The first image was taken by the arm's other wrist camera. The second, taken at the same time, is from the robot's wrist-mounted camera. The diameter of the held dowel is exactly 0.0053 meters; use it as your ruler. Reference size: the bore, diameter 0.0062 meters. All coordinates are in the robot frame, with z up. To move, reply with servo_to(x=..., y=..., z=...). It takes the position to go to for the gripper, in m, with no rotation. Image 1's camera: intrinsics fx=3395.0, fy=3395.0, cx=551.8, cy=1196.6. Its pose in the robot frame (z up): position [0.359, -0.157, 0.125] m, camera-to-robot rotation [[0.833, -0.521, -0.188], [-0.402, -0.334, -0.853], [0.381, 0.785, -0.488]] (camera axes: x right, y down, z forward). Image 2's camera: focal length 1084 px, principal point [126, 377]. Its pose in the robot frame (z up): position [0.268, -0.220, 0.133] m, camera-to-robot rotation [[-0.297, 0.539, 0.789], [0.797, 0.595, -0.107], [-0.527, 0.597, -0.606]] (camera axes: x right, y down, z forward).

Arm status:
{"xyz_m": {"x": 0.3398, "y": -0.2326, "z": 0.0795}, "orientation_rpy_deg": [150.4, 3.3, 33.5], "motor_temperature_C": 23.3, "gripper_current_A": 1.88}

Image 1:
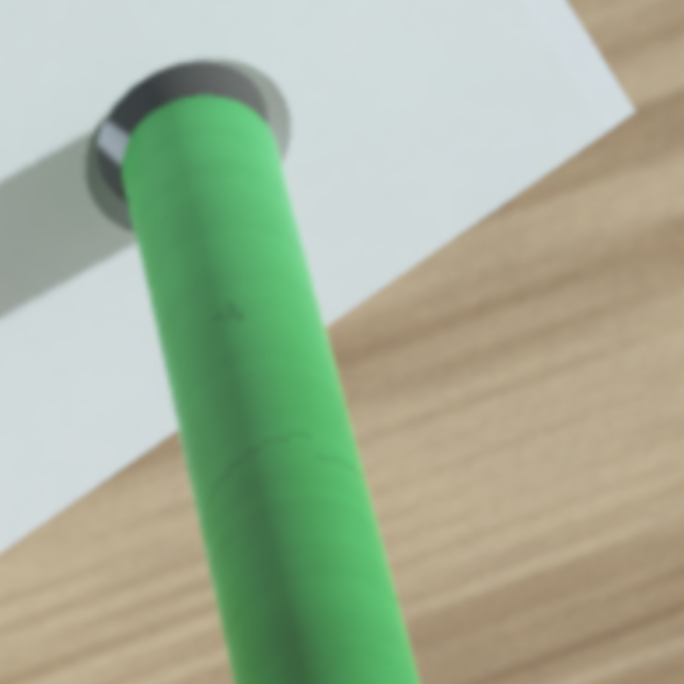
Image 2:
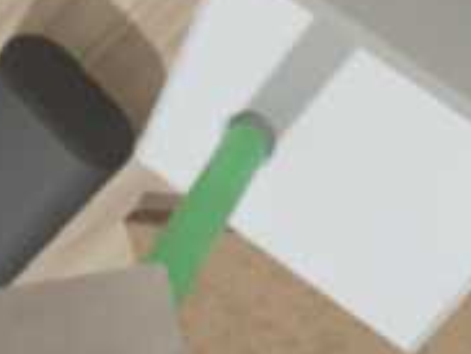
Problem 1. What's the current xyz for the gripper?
{"x": 0.3398, "y": -0.2326, "z": 0.0795}
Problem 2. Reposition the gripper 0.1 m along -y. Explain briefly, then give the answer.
Now at {"x": 0.3398, "y": -0.2326, "z": 0.0795}
Move by {"x": 0.0000, "y": -0.1000, "z": 0.0000}
x: 0.3398 + 0.0000 = 0.3398
y: -0.2326 - 0.1000 = -0.3326
z: 0.0795 + 0.0000 = 0.0795
Final answer: servo_to(x=0.3398, y=-0.3326, z=0.0795)
